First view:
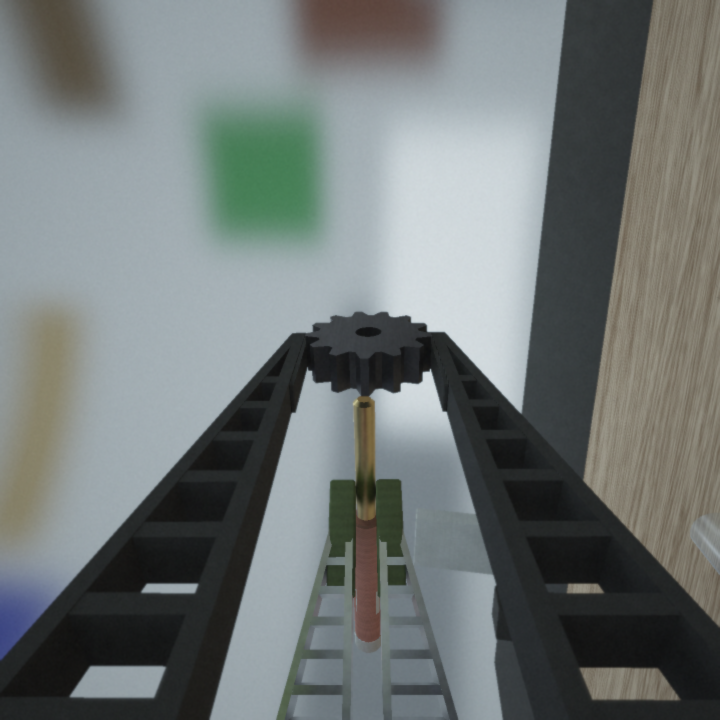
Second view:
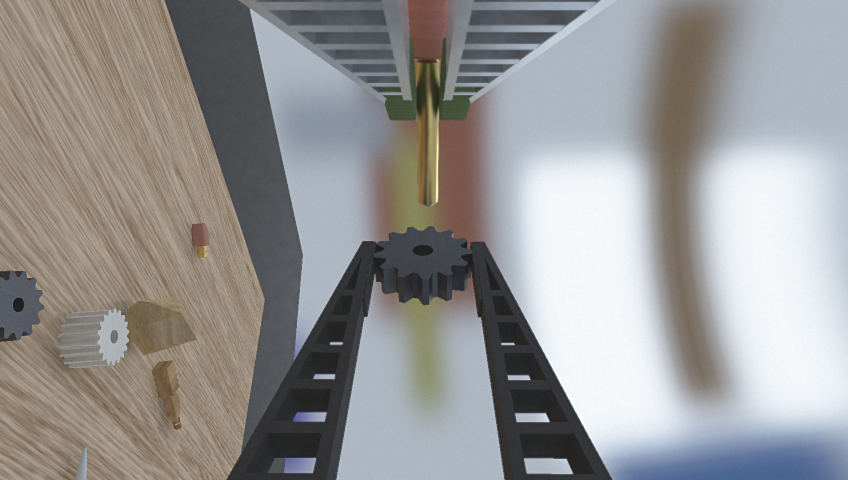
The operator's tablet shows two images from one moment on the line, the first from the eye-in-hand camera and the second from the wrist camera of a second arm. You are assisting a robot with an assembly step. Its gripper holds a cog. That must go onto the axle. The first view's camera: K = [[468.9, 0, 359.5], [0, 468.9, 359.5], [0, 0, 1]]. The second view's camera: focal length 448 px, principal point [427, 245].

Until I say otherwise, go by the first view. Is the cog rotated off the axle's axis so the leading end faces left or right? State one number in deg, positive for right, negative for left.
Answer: 0.4
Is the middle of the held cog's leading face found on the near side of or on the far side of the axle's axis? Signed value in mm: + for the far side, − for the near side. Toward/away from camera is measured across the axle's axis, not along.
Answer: -7
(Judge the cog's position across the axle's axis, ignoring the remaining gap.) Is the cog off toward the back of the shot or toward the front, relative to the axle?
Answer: Toward the front
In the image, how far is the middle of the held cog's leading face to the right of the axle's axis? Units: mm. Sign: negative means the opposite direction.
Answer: 2
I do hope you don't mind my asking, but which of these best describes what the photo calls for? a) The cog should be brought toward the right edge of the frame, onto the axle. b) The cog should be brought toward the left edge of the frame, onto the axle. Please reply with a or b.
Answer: b
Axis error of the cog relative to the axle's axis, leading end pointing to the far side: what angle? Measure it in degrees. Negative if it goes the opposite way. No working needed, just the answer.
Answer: 0.2
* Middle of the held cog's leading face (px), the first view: [369, 366]
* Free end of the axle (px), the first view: [364, 398]
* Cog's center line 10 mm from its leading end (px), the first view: [368, 332]
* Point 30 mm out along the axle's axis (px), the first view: [362, 304]
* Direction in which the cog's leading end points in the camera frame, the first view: [0.03, 0.90, 0.43]
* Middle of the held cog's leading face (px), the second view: [422, 250]
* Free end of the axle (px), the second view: [427, 203]
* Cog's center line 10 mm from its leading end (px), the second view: [423, 273]
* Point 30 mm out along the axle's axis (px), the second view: [427, 275]
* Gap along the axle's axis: 14 mm
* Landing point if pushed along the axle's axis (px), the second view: [422, 213]
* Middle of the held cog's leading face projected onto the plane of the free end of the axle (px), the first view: [369, 410]
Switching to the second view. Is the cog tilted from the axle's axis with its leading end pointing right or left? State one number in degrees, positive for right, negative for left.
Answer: -0.4
